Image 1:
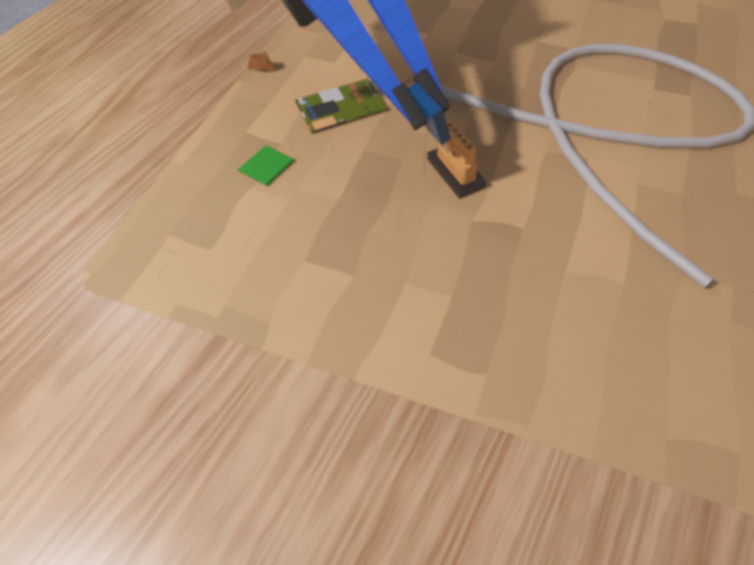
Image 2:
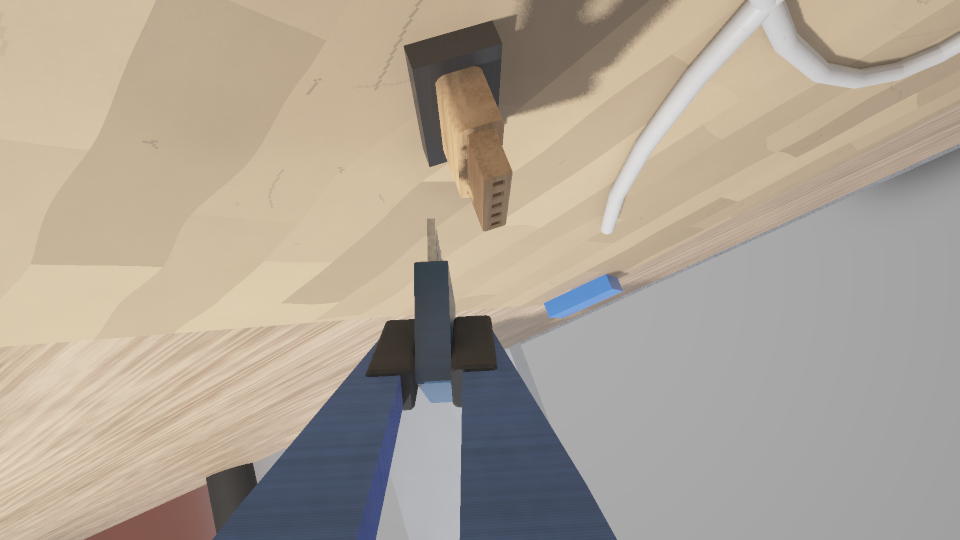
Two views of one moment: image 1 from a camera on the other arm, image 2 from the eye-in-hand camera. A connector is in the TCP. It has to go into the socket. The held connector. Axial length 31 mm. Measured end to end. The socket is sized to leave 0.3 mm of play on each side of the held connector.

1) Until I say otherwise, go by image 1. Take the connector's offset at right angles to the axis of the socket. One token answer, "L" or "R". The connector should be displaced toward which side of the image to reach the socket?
R
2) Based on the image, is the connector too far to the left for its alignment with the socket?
Yes
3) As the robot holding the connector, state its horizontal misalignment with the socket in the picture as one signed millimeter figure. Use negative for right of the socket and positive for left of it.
+11.5 mm
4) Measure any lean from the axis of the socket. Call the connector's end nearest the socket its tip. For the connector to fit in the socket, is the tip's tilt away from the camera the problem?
Yes
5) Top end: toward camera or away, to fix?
away
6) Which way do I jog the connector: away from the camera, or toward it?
away
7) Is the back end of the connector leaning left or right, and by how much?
Left, 15°
